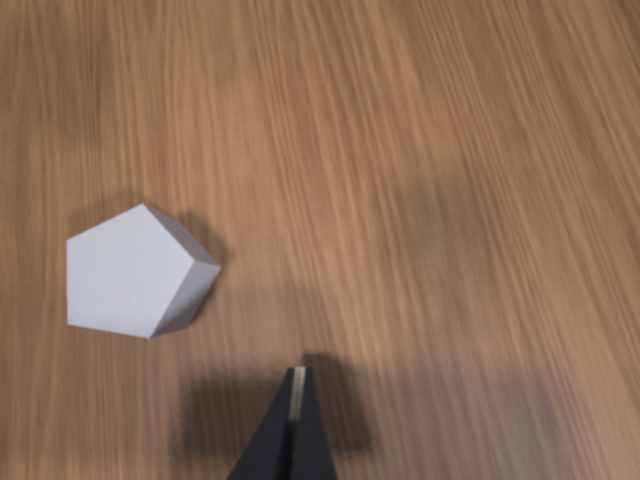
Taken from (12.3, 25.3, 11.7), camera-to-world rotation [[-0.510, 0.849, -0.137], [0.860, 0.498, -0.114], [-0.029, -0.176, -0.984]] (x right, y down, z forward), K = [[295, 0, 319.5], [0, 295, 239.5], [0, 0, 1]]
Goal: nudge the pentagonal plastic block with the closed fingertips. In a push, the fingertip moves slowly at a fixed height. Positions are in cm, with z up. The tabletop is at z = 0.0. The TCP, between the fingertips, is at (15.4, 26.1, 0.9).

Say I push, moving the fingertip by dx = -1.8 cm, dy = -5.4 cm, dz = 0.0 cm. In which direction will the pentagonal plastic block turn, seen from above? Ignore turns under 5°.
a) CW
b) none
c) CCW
c

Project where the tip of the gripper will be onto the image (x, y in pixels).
(202, 257)

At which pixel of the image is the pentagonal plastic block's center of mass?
(146, 274)

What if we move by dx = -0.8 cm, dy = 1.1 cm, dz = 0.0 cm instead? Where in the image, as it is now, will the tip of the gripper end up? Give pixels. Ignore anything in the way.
(341, 379)

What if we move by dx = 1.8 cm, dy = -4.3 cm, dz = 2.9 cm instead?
(109, 386)
